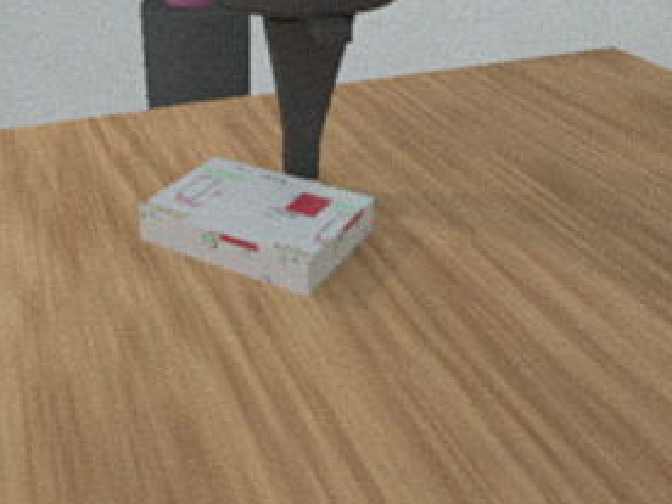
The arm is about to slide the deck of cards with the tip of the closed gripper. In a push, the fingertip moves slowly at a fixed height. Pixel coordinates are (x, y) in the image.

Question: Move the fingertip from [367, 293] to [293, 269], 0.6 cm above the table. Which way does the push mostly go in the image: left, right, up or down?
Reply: left

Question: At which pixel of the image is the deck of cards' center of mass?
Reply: [255, 218]

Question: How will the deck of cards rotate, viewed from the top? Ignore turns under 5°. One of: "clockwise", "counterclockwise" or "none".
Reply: clockwise
